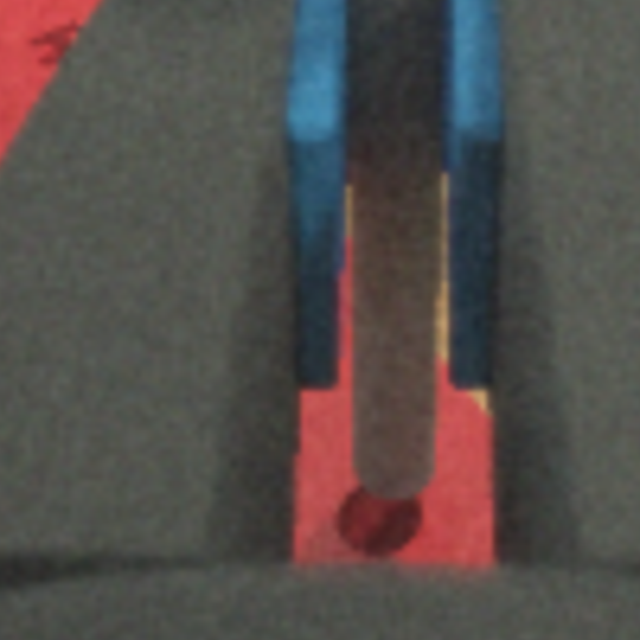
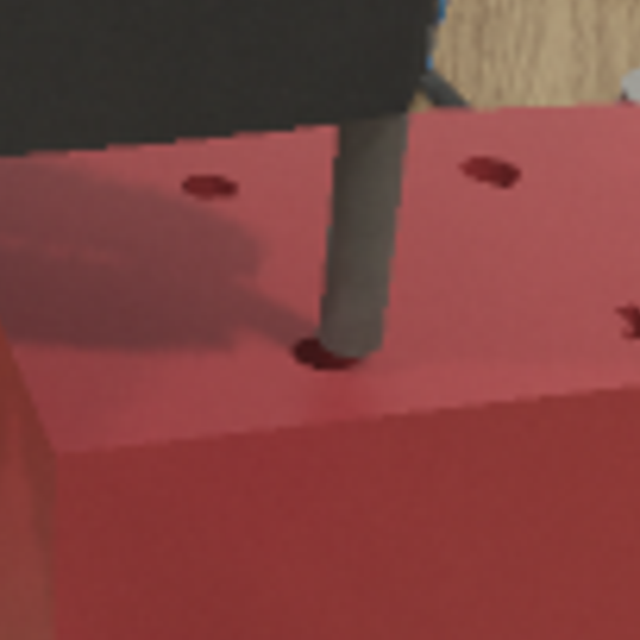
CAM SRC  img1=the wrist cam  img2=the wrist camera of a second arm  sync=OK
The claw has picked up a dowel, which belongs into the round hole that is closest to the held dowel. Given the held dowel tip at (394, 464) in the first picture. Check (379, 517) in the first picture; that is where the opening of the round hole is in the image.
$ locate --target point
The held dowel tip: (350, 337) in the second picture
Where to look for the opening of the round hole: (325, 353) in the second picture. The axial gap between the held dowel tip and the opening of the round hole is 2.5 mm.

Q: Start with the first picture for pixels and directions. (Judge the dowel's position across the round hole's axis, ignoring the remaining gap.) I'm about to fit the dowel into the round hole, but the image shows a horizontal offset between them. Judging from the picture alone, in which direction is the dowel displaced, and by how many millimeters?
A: Right, 1.5 mm.
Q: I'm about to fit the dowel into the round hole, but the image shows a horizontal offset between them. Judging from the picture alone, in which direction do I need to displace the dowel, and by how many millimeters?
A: Left, 1.5 mm.
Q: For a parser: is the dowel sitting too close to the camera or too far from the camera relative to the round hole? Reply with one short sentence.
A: It is too far from the camera.
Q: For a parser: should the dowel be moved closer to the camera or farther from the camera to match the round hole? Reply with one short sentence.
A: It should be moved closer to the camera.
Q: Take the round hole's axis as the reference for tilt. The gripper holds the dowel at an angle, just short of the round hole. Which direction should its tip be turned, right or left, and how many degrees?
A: Right, 7 degrees
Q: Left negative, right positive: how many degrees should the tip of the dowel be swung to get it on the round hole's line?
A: 7°
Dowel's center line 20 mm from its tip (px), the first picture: (395, 231)
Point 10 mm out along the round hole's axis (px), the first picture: (359, 411)
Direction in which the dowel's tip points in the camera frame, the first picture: [0.00, 0.84, 0.55]
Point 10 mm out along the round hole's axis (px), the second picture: (338, 241)
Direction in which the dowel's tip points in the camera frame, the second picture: [-0.12, 0.77, 0.63]
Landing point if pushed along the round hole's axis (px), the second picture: (347, 364)
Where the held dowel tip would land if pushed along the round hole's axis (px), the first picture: (398, 489)
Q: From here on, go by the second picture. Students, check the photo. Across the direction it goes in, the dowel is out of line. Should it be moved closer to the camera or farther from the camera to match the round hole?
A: Farther
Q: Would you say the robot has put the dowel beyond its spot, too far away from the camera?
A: No
